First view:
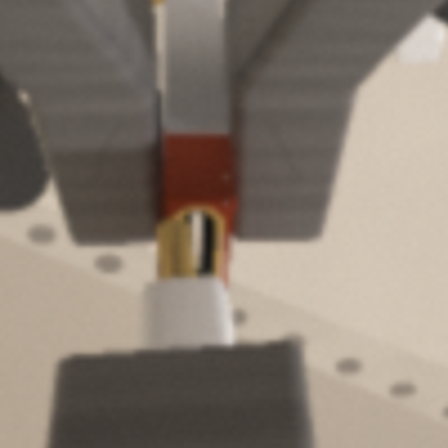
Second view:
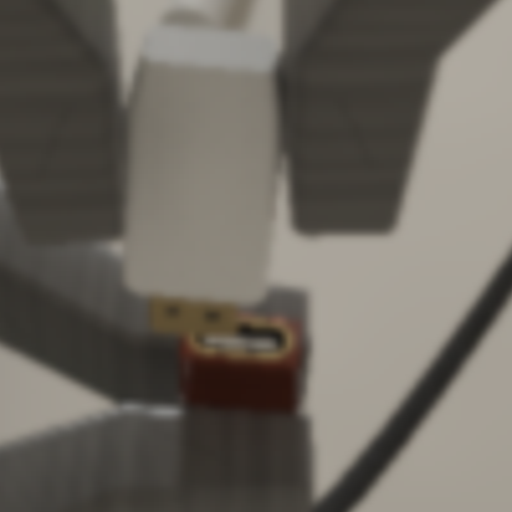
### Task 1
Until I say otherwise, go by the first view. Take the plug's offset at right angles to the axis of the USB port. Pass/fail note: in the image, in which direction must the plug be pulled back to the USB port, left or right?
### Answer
Right
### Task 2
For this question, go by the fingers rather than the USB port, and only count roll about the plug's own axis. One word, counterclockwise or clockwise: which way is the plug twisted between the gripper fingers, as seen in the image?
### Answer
clockwise
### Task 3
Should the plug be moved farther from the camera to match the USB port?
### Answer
Yes
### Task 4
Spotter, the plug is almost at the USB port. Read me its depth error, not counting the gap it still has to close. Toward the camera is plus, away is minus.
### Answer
+4.3 mm
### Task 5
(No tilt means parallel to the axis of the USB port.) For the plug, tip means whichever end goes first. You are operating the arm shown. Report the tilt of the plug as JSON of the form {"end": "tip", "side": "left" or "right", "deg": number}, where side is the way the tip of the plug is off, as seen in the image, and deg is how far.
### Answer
{"end": "tip", "side": "left", "deg": 5}
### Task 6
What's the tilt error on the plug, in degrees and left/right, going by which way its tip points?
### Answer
5° left
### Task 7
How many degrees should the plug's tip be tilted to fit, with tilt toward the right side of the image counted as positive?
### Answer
5°
